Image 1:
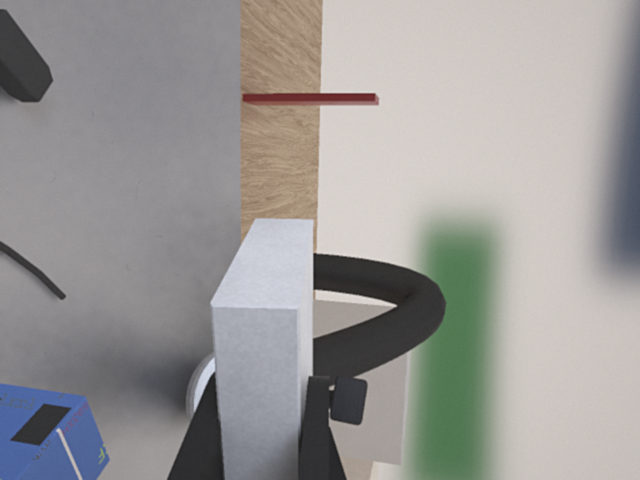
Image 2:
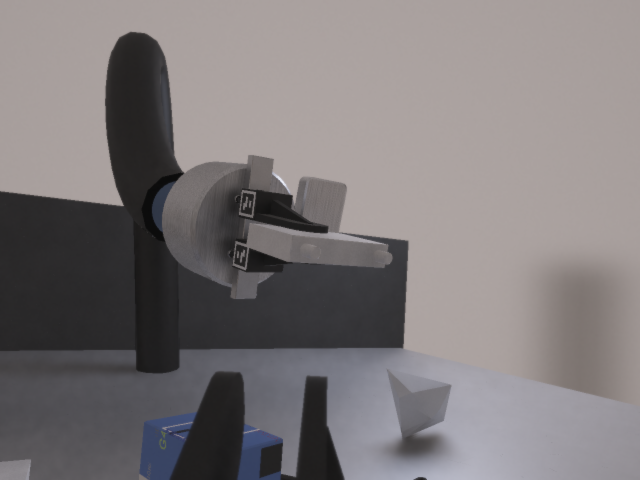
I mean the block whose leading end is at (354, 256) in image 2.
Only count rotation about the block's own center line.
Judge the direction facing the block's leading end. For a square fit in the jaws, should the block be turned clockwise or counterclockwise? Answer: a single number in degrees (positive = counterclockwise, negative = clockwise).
1
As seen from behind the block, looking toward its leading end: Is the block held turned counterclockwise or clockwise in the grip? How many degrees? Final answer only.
counterclockwise, 1°
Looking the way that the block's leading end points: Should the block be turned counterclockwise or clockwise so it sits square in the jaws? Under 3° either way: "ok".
ok
